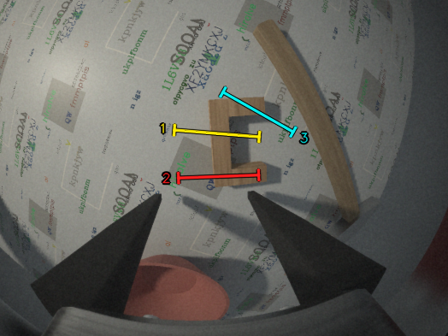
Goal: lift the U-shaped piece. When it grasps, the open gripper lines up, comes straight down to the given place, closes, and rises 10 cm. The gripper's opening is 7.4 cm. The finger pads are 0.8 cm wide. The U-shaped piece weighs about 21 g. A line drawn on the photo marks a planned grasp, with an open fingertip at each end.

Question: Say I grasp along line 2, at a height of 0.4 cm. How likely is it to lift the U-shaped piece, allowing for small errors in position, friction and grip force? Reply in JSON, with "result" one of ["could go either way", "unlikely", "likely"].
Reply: {"result": "unlikely"}
